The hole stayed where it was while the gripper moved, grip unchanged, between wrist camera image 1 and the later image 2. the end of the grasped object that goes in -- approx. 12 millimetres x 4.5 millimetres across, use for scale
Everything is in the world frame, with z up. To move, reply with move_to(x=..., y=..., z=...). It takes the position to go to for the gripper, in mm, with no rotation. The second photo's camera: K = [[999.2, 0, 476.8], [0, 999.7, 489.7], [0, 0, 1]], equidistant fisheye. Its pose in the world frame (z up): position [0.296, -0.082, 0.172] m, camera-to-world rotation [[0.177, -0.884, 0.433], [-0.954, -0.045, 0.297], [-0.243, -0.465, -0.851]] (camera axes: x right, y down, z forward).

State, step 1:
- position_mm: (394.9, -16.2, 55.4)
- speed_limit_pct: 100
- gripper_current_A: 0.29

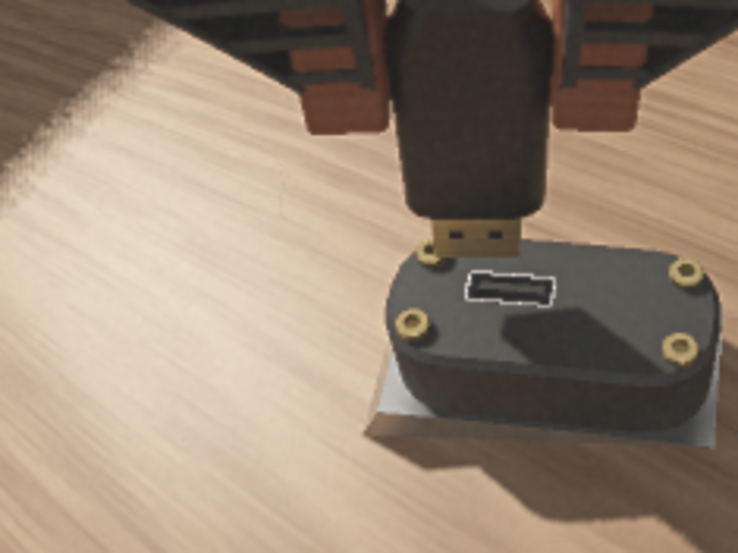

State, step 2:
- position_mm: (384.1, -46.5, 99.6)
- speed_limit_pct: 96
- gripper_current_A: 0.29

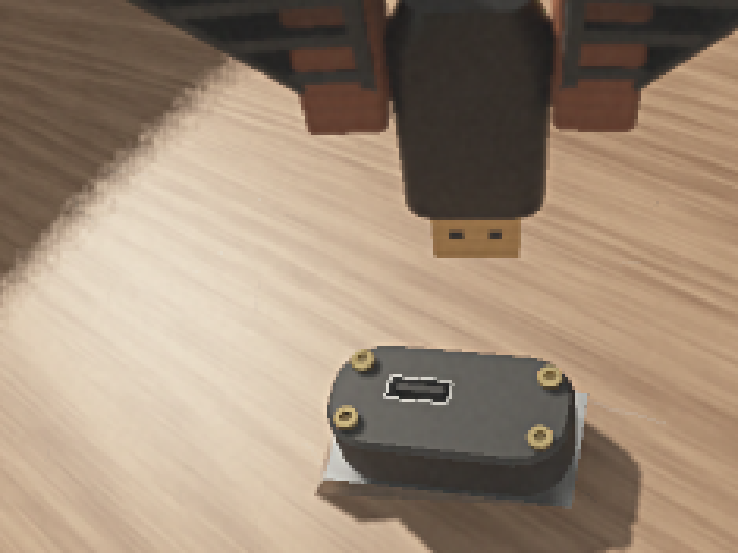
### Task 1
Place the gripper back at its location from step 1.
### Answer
move_to(x=394.9, y=-16.2, z=55.4)
